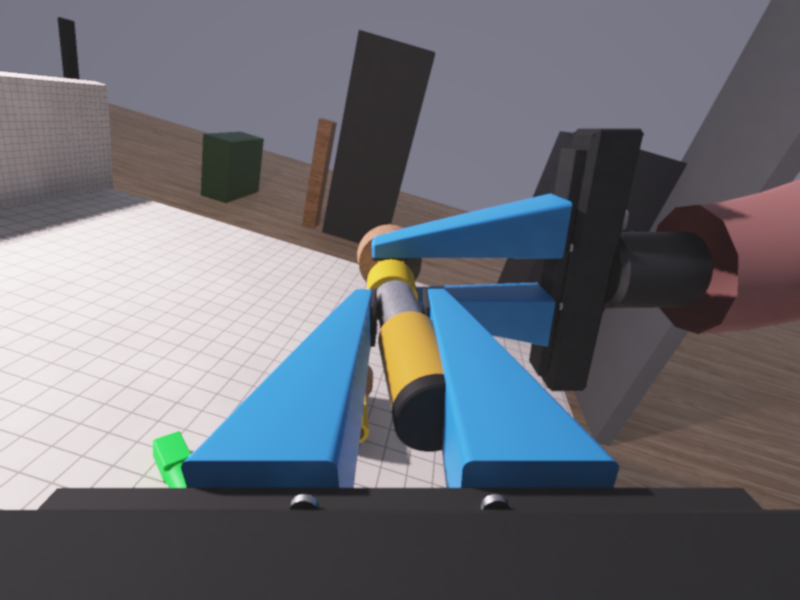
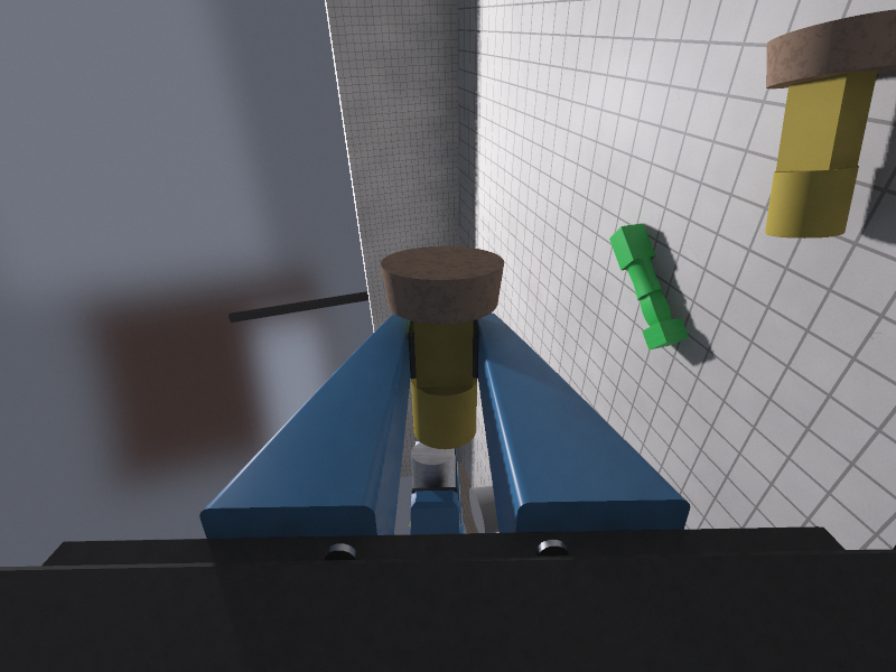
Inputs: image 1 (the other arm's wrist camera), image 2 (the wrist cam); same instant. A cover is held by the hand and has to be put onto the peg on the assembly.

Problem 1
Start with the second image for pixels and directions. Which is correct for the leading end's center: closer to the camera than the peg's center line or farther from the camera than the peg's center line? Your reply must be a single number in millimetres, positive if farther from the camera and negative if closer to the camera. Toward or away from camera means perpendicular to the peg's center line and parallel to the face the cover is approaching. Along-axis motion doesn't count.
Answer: -0.4
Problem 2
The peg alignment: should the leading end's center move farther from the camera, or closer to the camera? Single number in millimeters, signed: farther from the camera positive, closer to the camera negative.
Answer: 0.4
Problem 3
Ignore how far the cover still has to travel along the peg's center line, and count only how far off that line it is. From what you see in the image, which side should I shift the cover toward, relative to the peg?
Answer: The left
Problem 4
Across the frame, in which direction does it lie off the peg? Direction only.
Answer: right
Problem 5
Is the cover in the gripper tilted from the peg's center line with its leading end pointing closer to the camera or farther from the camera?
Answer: Farther
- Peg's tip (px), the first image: (394, 299)
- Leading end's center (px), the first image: (391, 300)
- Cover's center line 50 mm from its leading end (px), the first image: (390, 266)
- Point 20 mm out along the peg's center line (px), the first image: (388, 283)
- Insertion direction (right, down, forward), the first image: [0.15, 0.40, -0.90]
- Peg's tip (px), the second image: (432, 451)
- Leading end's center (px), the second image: (445, 429)
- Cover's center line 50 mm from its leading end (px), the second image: (443, 313)
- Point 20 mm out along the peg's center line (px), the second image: (431, 407)
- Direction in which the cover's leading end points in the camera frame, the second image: [0.01, 0.90, 0.43]
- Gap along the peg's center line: 10.4 mm
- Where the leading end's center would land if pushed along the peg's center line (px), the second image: (445, 451)
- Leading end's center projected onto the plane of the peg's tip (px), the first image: (395, 309)
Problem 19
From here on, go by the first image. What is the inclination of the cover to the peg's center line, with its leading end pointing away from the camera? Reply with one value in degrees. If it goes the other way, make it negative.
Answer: -2
